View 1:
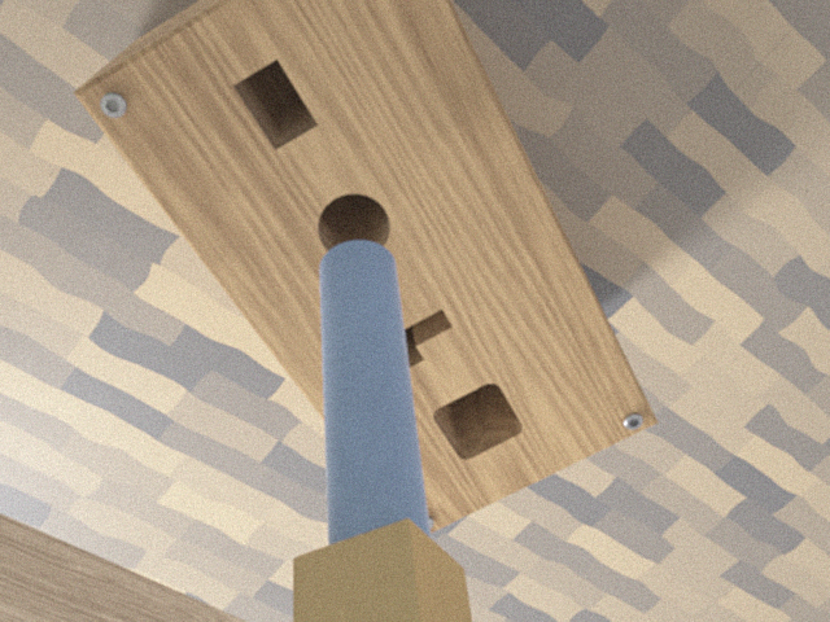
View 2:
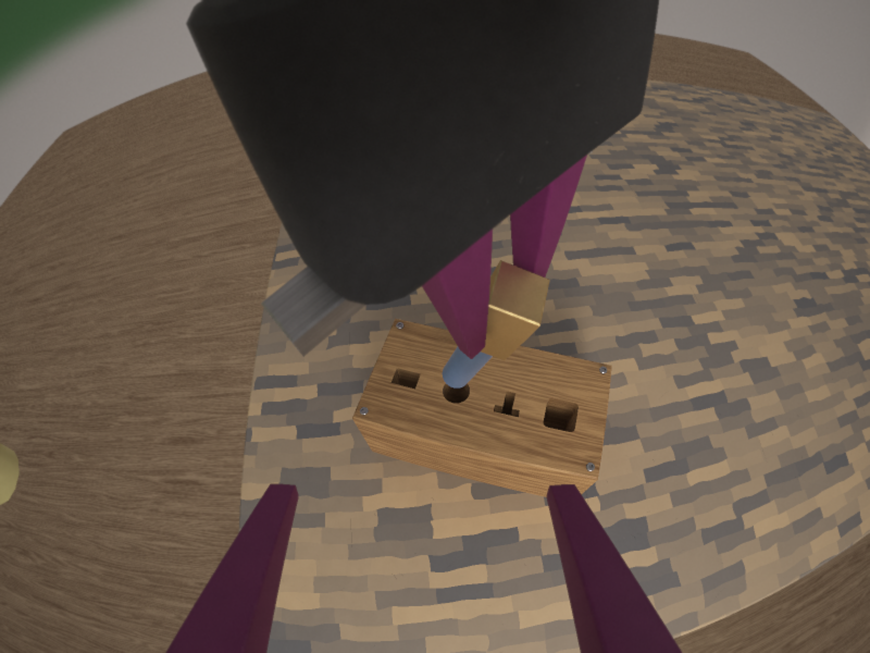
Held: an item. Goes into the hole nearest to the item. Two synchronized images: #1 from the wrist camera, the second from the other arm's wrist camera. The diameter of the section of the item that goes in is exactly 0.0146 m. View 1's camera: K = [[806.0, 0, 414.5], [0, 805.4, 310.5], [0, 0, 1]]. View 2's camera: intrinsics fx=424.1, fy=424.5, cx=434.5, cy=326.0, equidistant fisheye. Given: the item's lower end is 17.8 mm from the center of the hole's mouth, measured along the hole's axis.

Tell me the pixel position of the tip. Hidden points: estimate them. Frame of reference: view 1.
(357, 262)
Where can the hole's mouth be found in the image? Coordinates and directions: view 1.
(354, 228)
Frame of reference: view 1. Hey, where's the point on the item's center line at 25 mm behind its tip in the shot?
(365, 362)
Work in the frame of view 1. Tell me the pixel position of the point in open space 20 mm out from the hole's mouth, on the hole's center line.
(358, 267)
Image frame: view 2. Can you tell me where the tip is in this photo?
(455, 375)
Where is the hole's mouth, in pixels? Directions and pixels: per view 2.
(456, 390)
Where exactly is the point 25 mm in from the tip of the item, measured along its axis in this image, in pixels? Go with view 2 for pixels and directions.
(466, 360)
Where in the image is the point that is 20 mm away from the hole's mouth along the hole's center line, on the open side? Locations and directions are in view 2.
(455, 373)
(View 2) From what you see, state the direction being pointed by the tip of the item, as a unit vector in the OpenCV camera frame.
[-0.16, 0.37, 0.91]
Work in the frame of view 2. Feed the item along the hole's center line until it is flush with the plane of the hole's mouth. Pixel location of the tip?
(456, 390)
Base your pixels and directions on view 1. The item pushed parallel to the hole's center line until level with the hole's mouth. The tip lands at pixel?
(354, 227)
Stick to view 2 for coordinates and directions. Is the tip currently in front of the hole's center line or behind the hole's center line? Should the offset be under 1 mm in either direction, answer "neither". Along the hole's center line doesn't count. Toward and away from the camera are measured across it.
neither
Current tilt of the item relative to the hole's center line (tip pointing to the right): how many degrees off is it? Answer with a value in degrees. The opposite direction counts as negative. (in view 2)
-13
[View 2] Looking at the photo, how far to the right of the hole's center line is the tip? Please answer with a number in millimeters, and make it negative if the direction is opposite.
-0.1
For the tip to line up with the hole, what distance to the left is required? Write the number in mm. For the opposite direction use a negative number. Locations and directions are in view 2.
-0.1
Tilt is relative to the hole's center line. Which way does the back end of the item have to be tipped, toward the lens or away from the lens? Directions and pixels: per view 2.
Away from the lens
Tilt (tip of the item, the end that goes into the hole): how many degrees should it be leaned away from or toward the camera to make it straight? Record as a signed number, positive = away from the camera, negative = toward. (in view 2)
-13°
